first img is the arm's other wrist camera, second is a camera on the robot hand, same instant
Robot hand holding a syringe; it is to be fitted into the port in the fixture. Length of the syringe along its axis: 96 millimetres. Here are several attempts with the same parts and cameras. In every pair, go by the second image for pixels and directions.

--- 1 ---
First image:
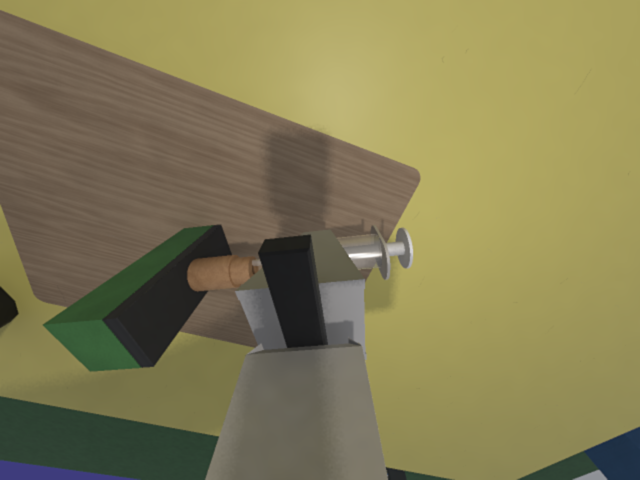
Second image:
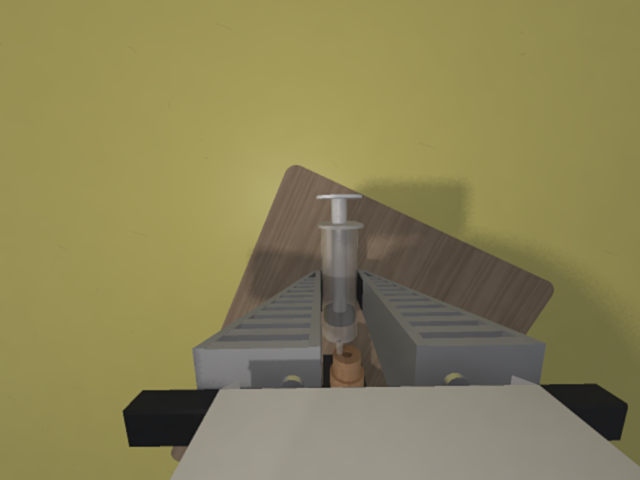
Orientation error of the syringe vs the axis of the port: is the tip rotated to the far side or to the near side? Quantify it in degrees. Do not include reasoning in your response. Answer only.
0°
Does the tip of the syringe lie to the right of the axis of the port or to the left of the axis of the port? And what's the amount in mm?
4.5 mm left
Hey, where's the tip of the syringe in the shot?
[339, 352]
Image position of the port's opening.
[346, 353]

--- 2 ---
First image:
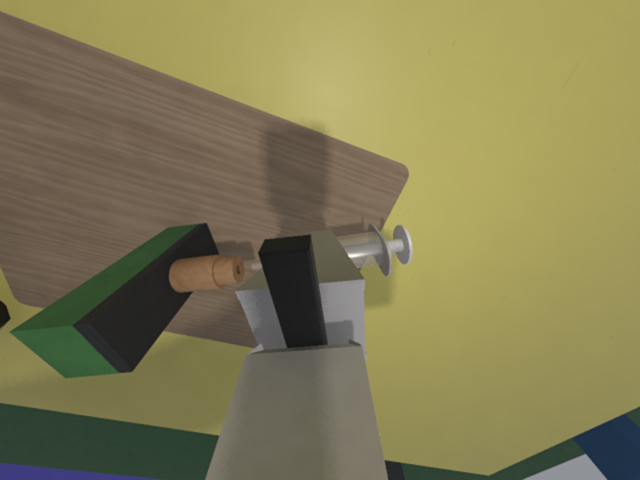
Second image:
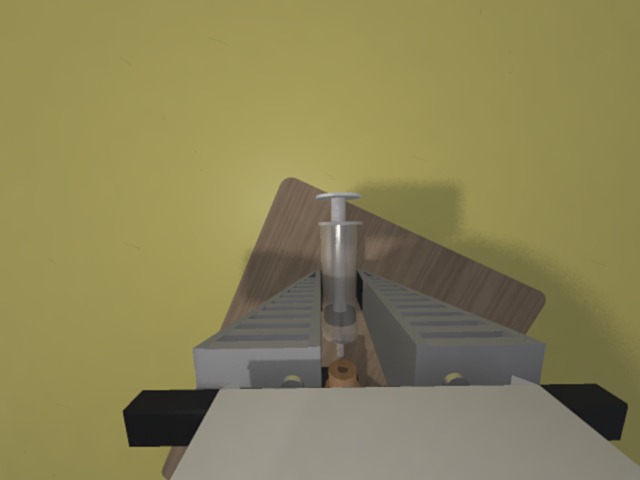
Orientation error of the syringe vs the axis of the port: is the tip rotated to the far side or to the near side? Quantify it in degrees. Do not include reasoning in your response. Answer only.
3° to the near side
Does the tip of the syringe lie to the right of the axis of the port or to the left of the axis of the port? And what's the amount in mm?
1.3 mm left
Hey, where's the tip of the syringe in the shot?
[340, 354]
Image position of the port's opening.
[342, 368]

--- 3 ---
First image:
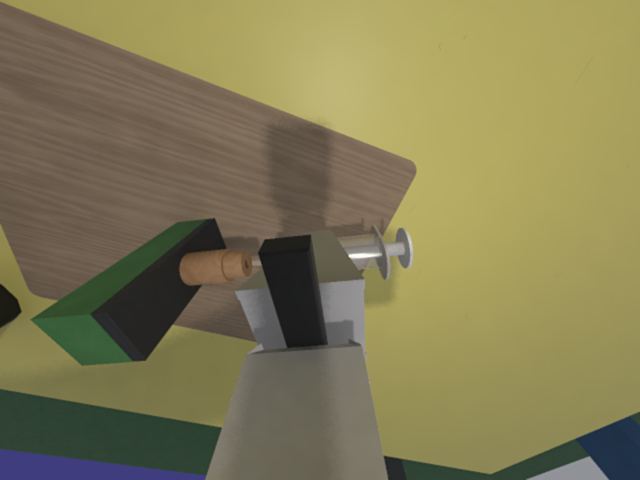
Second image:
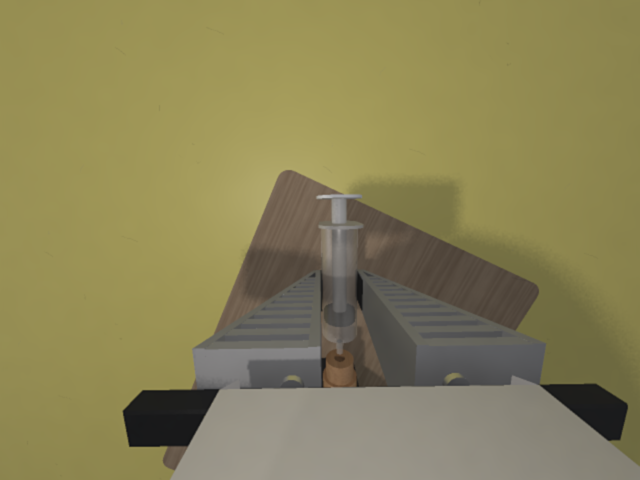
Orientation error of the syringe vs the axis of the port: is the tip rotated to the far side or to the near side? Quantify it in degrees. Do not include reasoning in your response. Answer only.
0°
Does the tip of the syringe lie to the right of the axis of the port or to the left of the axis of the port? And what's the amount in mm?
0.0 mm
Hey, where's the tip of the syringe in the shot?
[339, 352]
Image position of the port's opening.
[339, 357]

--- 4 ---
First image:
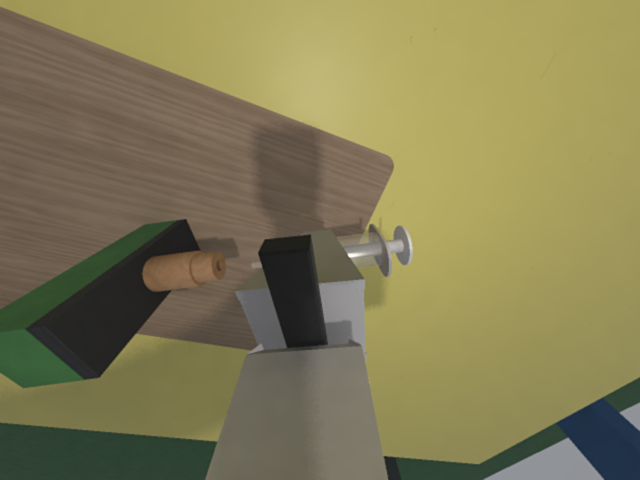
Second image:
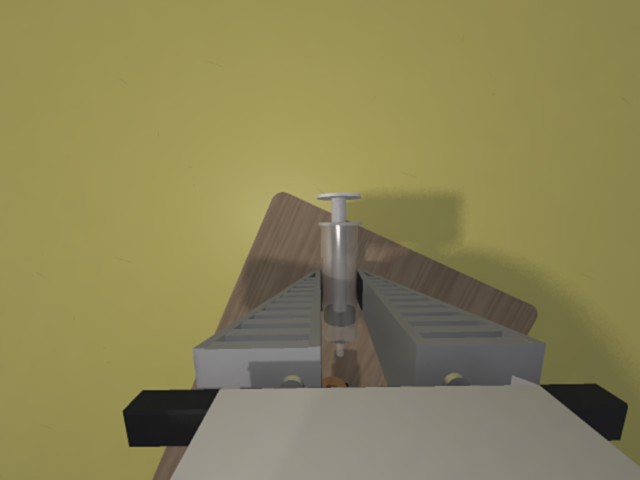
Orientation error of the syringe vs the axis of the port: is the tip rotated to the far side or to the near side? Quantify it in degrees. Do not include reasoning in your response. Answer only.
0°
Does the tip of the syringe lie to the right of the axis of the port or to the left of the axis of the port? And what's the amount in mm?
5.1 mm right
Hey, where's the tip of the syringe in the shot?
[340, 354]
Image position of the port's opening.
[332, 387]

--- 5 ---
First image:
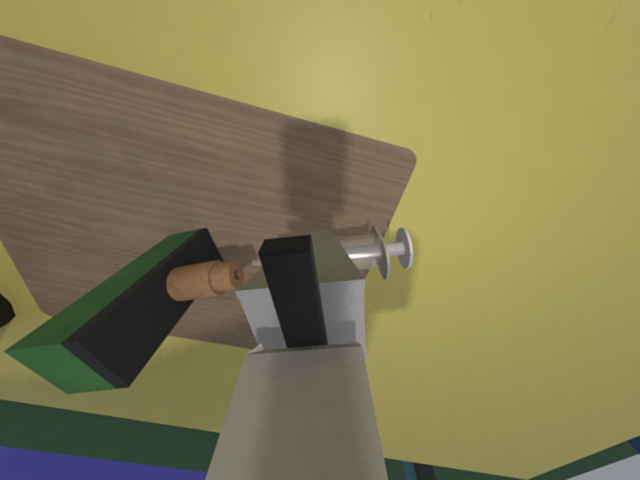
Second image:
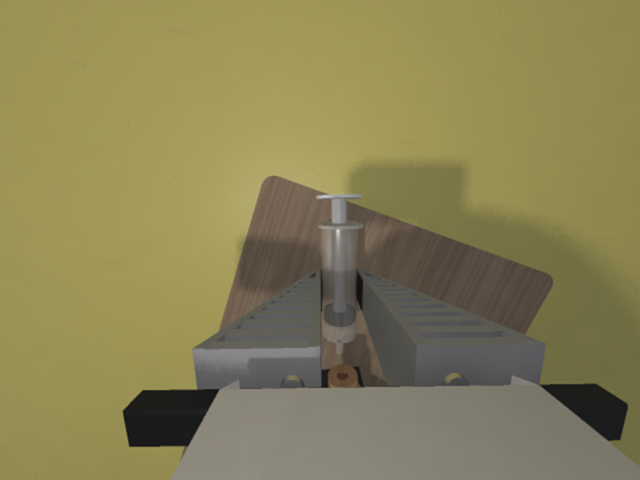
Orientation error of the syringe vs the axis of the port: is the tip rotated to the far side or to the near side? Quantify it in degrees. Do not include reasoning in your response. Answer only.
1° to the near side
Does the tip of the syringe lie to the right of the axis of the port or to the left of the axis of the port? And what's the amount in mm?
0.3 mm left
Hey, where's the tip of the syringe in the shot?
[339, 352]
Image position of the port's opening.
[342, 375]
